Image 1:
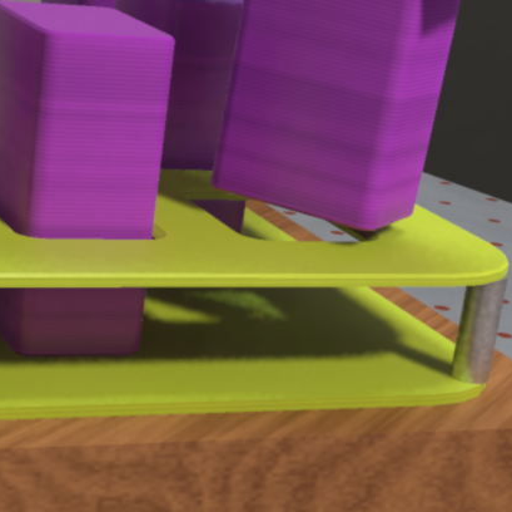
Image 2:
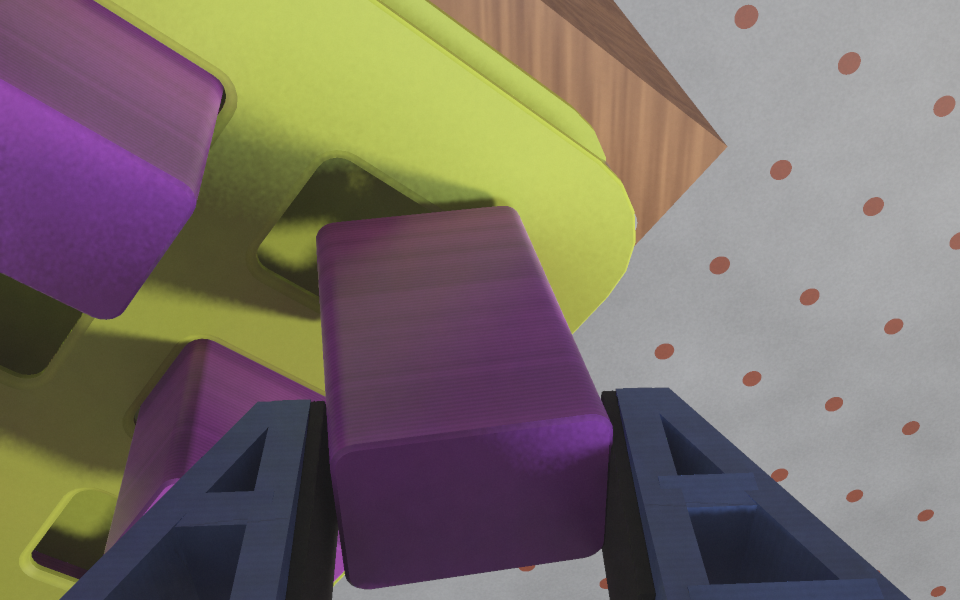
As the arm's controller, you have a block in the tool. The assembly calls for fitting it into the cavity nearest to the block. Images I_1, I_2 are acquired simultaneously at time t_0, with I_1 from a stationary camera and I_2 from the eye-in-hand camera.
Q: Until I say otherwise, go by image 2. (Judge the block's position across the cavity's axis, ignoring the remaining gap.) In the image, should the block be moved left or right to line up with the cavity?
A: Left
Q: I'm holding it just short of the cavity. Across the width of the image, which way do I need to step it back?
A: To the left.
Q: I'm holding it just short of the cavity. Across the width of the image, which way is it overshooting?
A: To the right.
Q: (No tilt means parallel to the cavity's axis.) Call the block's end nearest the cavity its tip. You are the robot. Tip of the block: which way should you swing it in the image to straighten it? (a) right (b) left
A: a
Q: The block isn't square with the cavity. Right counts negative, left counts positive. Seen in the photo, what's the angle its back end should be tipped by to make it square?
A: 2.6°
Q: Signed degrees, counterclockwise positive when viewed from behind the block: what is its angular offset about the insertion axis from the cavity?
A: +39.5
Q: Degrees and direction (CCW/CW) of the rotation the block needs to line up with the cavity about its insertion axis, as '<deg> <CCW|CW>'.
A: 39.5 CW
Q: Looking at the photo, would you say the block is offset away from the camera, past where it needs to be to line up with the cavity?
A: Yes
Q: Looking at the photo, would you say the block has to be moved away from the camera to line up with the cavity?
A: No
